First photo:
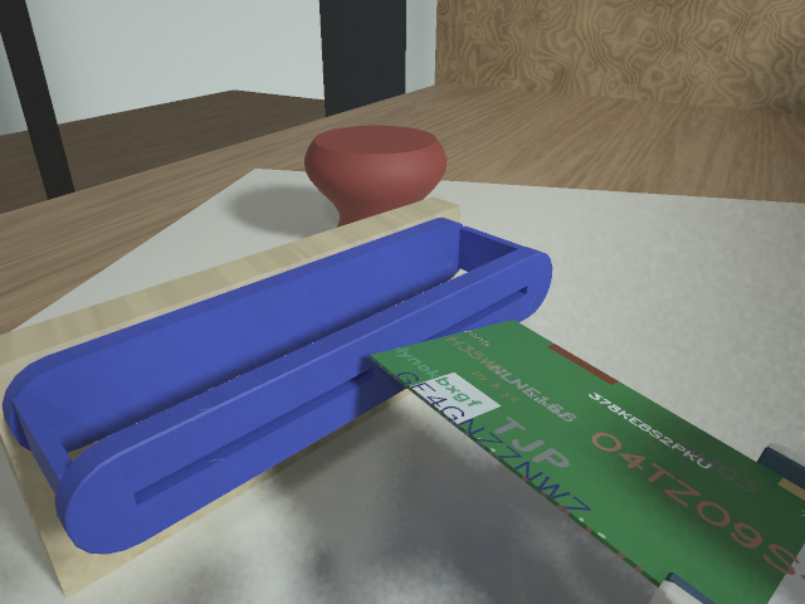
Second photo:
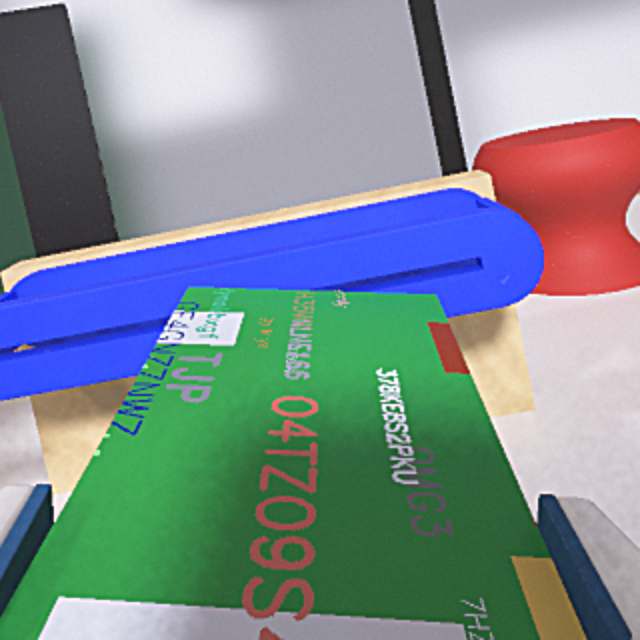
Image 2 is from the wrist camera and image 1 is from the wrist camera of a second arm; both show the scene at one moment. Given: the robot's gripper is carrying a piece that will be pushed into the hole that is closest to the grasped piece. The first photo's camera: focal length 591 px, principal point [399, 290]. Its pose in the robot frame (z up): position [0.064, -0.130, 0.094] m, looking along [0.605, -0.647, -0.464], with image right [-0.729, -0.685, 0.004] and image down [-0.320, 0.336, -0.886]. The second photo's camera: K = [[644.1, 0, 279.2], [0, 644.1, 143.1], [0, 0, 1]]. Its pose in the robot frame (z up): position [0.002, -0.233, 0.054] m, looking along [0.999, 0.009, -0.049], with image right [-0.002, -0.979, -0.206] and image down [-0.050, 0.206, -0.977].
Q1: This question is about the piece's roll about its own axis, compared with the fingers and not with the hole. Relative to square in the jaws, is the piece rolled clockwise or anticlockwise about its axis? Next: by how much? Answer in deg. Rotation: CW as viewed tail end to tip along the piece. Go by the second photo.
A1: 0 degrees
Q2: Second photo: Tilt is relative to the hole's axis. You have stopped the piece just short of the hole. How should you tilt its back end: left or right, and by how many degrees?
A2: Right, 2°
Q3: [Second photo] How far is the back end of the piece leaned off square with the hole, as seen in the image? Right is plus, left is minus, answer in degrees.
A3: -2°
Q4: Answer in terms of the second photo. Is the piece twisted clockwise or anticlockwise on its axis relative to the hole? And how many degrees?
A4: clockwise, 12 degrees
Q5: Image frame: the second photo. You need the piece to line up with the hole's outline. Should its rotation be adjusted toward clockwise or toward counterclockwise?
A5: It should be adjusted toward counterclockwise.
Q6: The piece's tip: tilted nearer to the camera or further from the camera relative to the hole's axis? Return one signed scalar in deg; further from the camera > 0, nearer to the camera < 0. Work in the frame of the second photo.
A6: -5
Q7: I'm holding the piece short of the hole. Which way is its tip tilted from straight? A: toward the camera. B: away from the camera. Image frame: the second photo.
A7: A
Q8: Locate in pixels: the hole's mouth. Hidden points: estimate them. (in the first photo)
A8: [465, 323]
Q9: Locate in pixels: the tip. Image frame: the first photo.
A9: [449, 336]
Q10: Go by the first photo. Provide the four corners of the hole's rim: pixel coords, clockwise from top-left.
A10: [388, 359], [527, 285], [526, 294], [388, 369]
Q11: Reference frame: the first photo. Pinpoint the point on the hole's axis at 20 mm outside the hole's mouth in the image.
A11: [526, 353]
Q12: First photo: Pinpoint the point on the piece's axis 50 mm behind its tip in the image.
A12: [627, 454]
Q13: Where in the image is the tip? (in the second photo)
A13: [310, 292]
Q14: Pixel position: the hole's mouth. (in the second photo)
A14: [356, 287]
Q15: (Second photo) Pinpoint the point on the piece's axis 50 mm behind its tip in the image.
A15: [302, 426]
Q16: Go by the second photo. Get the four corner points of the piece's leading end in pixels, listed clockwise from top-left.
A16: [194, 286], [429, 293], [429, 297], [195, 290]
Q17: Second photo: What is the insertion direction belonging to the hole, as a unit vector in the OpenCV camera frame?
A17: [0.05, -0.06, 1.00]
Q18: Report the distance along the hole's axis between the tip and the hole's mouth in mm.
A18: 3.5 mm
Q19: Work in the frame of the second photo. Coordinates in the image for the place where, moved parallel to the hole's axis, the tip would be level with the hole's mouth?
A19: [310, 287]
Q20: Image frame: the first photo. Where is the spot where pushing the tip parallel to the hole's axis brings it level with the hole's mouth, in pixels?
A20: [439, 330]
